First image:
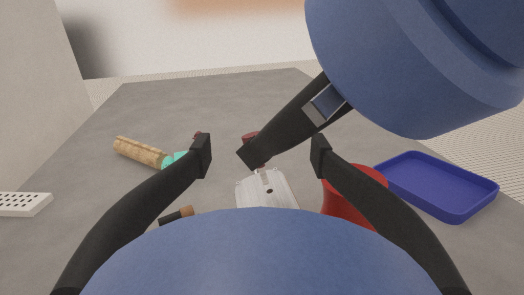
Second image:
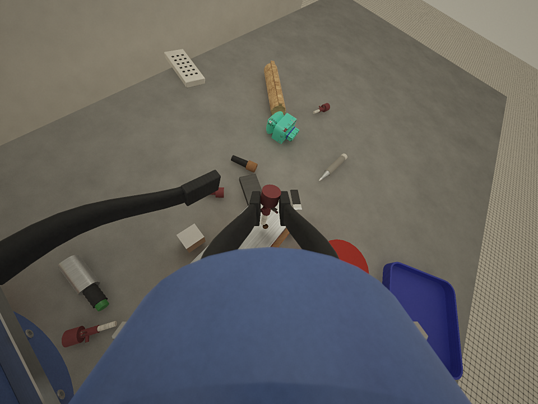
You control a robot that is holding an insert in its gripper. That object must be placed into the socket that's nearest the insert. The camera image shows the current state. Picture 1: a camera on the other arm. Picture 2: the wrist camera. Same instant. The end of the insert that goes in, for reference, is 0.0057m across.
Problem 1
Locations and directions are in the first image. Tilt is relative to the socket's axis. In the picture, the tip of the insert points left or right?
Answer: left

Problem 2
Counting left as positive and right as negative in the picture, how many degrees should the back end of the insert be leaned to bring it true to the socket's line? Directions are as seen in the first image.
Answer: 4°

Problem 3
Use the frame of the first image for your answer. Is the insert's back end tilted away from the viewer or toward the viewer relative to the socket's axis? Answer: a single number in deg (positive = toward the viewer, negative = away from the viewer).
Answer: -13

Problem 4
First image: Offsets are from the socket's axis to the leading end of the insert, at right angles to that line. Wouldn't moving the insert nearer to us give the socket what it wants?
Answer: No

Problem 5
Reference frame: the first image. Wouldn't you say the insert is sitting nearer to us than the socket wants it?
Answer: Yes

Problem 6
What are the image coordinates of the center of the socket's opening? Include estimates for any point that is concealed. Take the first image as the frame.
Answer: [269, 191]

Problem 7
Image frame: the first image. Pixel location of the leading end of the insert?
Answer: [266, 183]

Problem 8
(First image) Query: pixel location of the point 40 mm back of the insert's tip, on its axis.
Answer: [252, 139]

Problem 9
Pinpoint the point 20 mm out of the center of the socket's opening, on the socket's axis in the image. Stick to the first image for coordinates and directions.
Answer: [262, 173]

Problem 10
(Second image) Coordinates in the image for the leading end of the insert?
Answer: [263, 222]

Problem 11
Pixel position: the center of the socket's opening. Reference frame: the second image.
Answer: [265, 226]

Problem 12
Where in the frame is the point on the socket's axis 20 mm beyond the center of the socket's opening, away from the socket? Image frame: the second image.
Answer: [265, 216]

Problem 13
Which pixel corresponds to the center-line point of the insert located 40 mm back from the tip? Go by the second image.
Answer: [270, 194]

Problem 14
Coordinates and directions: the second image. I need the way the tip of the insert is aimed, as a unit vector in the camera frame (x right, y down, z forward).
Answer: [-0.19, 0.66, 0.72]

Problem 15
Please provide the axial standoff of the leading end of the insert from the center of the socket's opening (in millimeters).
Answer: 11 mm

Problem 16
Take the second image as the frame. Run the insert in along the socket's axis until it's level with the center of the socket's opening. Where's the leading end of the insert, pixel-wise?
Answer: [263, 228]

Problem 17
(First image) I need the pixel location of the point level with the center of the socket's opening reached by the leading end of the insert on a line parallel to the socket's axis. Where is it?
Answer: [269, 193]

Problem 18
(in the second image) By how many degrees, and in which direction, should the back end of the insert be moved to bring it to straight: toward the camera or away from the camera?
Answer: 8°, toward the camera

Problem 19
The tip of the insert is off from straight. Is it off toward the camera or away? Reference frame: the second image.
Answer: toward
